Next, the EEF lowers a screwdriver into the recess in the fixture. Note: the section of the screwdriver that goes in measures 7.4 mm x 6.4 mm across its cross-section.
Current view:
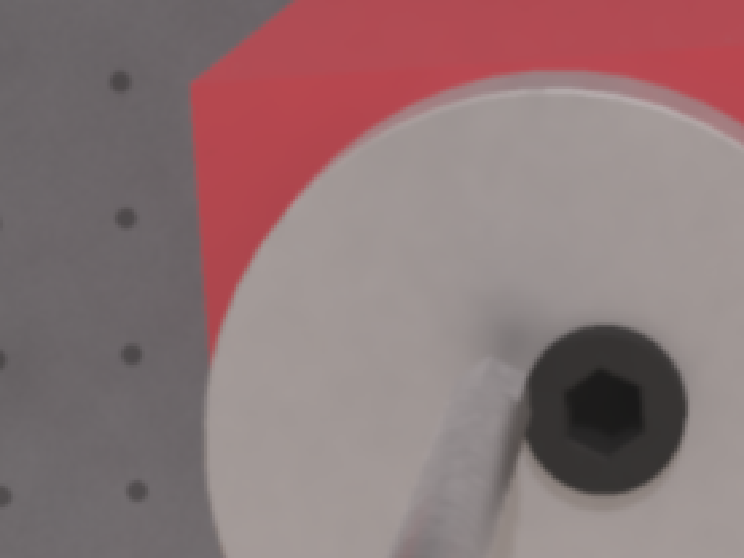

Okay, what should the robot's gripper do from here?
Move the screwdriver 0.010 m right and 0.001 m to the far side. Then guide it straight in.
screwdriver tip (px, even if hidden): [493, 395]
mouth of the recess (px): [603, 413]
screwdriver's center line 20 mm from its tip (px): [471, 462]
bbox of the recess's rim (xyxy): [564, 371, 643, 455]
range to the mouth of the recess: 26.1 cm
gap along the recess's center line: 0.006 m
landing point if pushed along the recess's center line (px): [499, 377]
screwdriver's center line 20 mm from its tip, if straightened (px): [471, 463]
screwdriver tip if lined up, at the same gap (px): [600, 433]
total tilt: 0°
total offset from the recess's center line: 0.010 m
